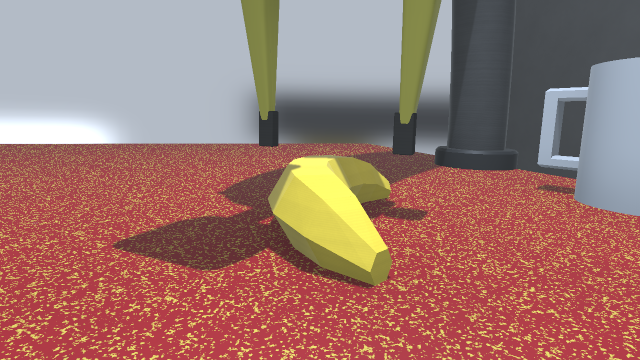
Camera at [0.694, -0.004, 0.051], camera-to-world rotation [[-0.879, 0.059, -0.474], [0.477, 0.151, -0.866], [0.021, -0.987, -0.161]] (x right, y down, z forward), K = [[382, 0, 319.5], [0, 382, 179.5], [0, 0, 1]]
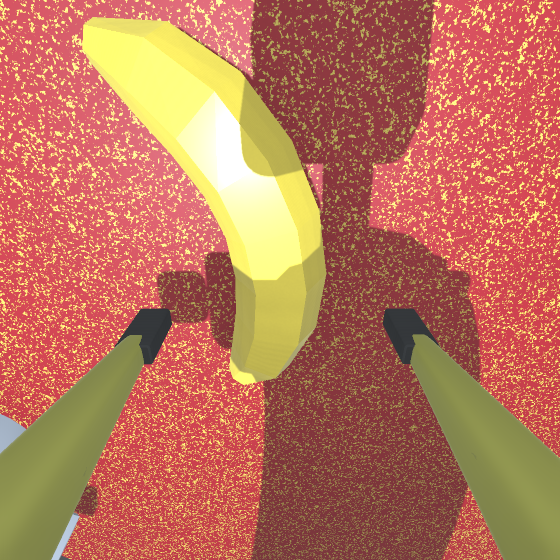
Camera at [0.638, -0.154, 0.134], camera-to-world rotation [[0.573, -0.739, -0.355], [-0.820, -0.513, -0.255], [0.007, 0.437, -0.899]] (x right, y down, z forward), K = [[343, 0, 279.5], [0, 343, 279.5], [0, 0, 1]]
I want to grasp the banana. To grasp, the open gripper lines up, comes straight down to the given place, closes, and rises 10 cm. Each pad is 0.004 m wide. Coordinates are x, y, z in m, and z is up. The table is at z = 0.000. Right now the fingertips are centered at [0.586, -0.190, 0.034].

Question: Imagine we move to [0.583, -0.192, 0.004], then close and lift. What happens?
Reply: It's held firmly, and lifts cleanly.

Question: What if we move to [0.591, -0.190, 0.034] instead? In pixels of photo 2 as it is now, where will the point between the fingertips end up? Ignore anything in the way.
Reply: [284, 307]
